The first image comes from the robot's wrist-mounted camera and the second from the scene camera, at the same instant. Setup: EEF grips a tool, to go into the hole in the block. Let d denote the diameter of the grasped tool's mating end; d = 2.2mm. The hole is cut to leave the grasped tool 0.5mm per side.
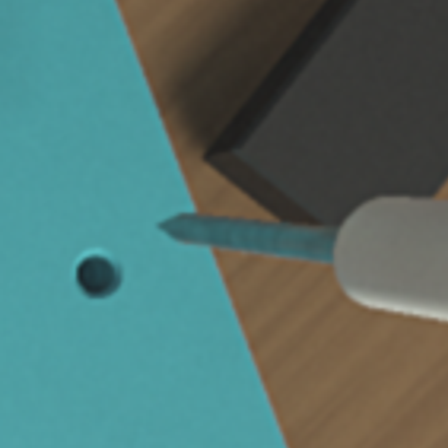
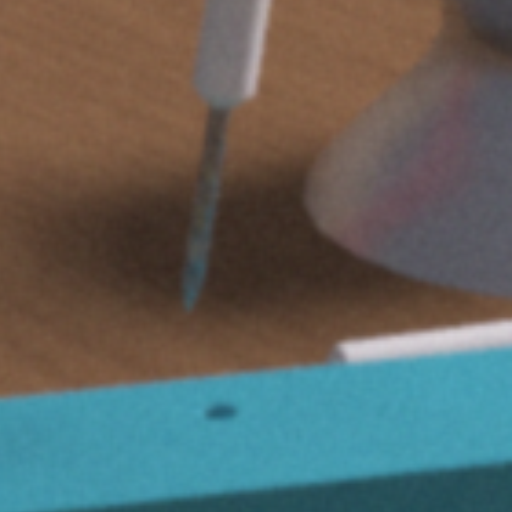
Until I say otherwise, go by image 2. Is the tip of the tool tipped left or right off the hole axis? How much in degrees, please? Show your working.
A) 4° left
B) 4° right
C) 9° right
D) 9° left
Tip at (187, 310)
30 mm back along its center line: (233, 22)
If it were straight, that would be at (184, 26)
The difference has a component of 49.2 px right
At about 10.15 px/mm, that's 49.2 / 10.15 = 4.8 mm
Its tail end leans asin(4.8 / 30) = 9° that way, so its tip points left
So: D
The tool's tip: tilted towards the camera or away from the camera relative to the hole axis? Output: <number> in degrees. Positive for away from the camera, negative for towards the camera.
-5
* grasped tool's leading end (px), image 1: (159, 224)
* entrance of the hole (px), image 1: (97, 273)
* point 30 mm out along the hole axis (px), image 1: (303, 247)
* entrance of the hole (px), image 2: (217, 411)
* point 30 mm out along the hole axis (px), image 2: (215, 131)
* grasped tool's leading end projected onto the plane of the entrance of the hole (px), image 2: (188, 410)
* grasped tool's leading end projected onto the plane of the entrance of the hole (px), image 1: (98, 236)
